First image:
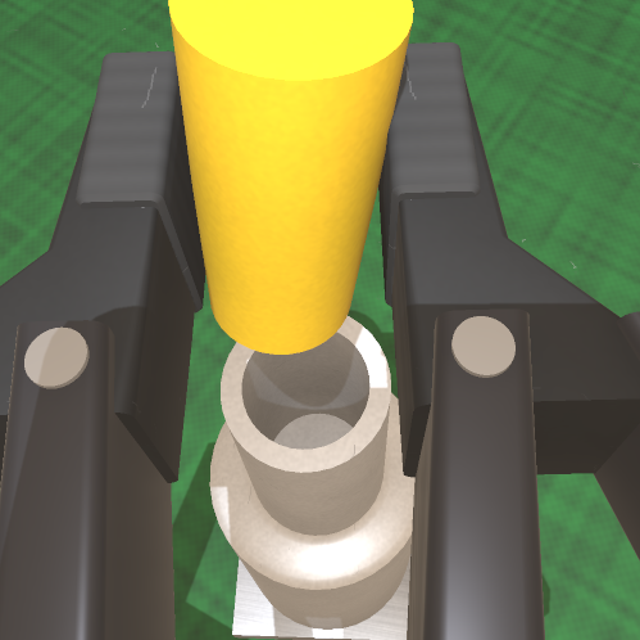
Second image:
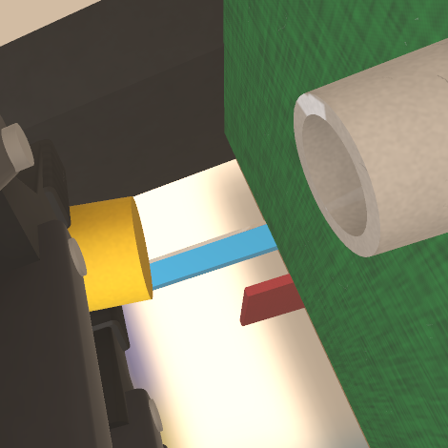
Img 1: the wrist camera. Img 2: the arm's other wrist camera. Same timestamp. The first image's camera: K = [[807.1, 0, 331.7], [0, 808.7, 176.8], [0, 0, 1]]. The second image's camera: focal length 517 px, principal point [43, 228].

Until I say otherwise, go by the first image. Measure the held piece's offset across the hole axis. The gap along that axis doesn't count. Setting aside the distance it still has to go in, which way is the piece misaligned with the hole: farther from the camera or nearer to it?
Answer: Farther

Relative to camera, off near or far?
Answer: Far

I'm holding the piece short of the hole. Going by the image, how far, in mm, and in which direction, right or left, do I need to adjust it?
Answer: 1.2 mm, right

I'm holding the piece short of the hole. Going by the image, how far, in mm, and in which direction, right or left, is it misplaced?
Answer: 1.2 mm, left

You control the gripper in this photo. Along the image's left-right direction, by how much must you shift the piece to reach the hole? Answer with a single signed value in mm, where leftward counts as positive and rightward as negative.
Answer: -1.2 mm

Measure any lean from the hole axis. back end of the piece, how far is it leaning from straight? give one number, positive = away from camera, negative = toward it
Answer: +7°

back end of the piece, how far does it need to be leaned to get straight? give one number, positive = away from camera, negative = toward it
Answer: -7°

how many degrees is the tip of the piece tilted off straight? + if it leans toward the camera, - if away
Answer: +7°

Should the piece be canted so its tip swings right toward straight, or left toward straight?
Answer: Right
